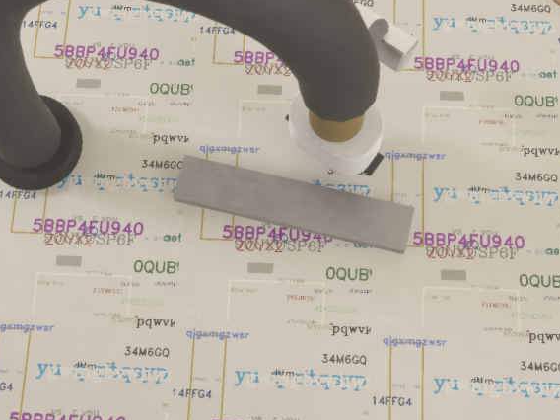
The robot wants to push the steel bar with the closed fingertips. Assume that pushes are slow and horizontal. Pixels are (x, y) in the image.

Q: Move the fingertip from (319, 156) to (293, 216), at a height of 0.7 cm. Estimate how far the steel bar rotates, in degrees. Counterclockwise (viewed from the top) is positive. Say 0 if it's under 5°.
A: -20
